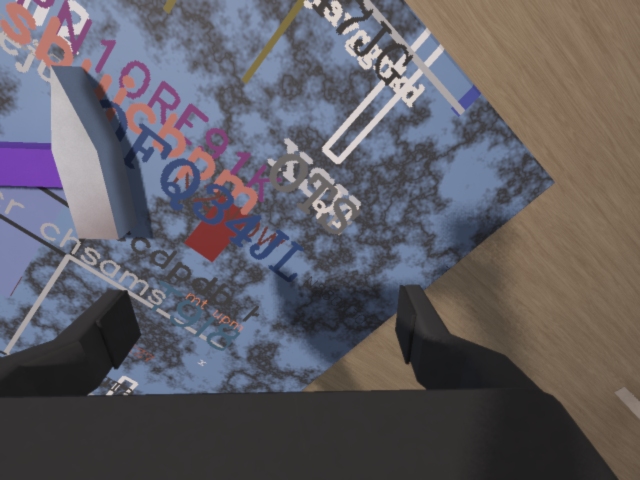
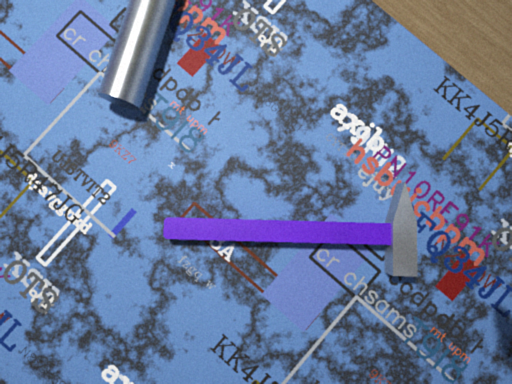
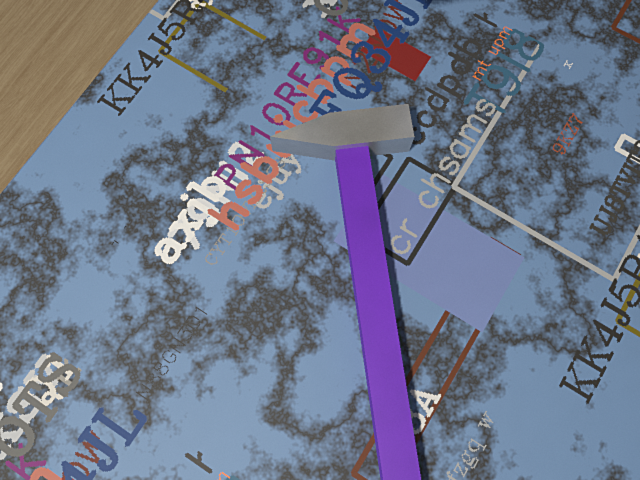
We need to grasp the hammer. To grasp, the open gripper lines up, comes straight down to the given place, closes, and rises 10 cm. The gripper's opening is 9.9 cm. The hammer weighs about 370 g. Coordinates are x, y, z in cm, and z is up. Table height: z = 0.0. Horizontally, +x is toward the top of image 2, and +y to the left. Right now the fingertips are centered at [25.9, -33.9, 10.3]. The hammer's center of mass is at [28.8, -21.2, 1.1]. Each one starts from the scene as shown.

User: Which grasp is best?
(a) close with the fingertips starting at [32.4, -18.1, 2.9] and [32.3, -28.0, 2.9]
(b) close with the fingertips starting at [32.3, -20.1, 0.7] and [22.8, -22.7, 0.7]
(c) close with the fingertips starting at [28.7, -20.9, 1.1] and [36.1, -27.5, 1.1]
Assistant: (b)

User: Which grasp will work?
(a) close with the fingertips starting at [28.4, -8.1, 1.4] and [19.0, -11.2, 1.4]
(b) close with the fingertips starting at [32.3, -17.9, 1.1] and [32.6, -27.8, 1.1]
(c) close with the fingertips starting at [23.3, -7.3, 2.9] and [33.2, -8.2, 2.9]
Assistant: (b)

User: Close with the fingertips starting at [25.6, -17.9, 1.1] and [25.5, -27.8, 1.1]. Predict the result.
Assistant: It's held firmly, and lifts cleanly.

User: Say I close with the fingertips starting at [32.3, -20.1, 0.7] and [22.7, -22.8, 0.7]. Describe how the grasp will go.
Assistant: It's held firmly, and lifts cleanly.
